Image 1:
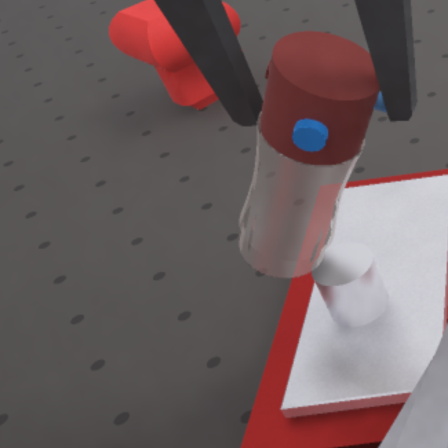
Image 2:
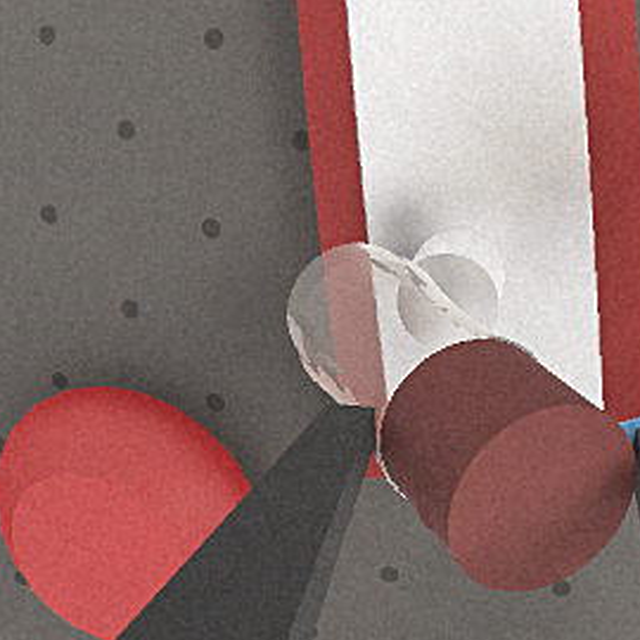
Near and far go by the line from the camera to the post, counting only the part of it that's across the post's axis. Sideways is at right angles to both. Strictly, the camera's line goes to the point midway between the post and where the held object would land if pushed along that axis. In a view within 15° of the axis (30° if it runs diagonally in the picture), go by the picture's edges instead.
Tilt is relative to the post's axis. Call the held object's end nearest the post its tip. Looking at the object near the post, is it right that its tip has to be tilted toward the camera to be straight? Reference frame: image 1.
Yes
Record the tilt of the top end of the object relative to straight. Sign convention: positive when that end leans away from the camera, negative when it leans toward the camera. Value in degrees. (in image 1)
-20°
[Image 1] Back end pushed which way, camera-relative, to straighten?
Away from the camera.
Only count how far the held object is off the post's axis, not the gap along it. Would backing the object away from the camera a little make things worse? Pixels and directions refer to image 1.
Yes
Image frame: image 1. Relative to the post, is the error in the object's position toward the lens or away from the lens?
Away from the lens
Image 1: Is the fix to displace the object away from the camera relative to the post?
No
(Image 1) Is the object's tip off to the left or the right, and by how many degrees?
The left, 24°
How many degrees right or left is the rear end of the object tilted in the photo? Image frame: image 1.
24° right.
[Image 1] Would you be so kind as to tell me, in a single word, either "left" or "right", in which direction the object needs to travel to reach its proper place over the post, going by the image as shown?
right
